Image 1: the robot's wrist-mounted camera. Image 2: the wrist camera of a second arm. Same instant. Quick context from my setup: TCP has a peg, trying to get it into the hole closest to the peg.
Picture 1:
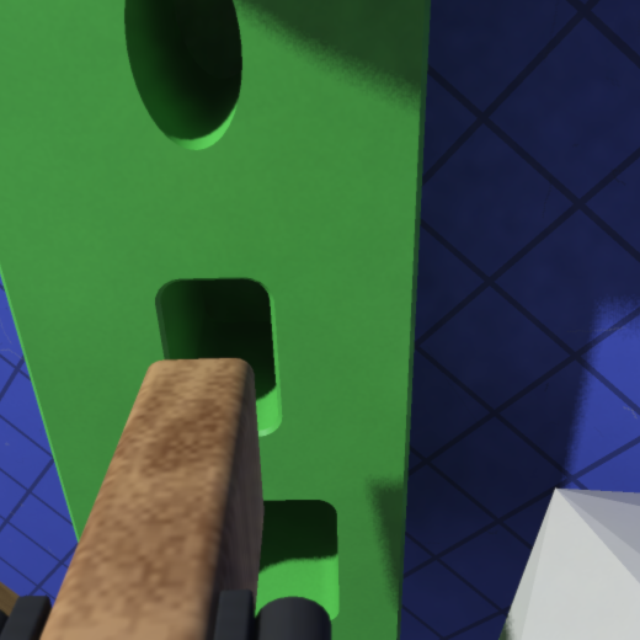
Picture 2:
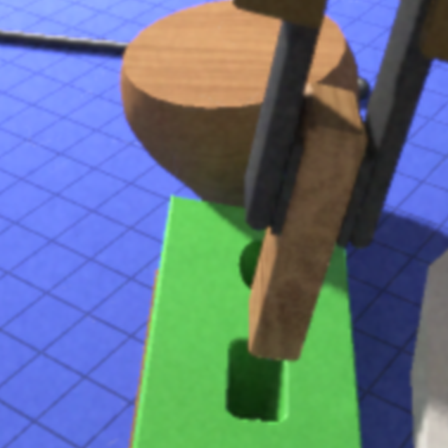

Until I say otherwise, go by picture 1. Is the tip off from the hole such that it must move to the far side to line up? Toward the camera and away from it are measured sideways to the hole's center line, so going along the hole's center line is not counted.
yes
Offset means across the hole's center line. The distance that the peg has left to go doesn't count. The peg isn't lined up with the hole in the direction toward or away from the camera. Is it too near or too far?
Too near
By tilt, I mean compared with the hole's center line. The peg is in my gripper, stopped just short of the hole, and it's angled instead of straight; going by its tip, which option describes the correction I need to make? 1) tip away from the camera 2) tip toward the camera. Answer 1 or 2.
2
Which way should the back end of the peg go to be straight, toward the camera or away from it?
Away from the camera, by 7°.
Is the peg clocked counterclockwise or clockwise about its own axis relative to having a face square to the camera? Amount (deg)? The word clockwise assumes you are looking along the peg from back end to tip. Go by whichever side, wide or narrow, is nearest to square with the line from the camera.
15 degrees counterclockwise
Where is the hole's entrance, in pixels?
(221, 363)
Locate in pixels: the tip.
(209, 441)
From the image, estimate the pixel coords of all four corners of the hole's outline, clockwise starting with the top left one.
(156, 283), (268, 280), (279, 433), (181, 435)
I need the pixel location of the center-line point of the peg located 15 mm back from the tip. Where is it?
(190, 528)
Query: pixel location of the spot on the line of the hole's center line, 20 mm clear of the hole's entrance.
(202, 467)
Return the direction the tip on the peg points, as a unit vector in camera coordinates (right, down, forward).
[-0.01, -0.42, 0.91]
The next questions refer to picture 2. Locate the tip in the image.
(272, 330)
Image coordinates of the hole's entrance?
(257, 378)
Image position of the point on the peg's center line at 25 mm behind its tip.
(296, 246)
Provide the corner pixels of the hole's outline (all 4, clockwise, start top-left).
(231, 337), (285, 344), (285, 422), (226, 416)
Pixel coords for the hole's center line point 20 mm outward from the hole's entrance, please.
(273, 325)
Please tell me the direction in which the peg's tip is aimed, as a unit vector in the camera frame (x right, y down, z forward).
[-0.31, 0.79, 0.53]
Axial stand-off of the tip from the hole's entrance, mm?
16.9 mm
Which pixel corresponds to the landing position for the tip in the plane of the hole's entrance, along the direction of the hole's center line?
(259, 375)
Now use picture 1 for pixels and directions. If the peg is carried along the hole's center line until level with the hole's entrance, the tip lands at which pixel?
(224, 356)
